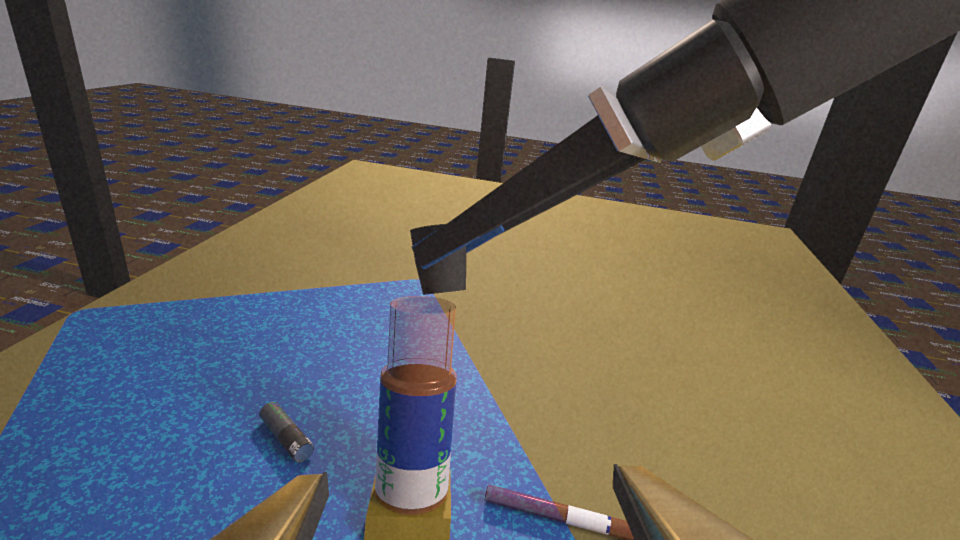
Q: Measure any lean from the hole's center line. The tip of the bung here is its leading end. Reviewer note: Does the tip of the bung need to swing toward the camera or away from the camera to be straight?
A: The tip needs to swing 15° away from the camera.
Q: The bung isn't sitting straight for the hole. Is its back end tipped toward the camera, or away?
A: Away
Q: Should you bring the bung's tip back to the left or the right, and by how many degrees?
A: The left, 10°
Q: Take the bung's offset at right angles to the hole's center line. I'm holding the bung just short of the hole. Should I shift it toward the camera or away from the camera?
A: I should shift it toward the camera.
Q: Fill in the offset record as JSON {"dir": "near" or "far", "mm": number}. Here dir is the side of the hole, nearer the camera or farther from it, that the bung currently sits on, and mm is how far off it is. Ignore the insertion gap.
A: {"dir": "far", "mm": 9.6}
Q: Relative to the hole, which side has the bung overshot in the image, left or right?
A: Right
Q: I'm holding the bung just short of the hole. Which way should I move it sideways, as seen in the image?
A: Left.
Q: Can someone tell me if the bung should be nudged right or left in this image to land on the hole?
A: It should be nudged left.
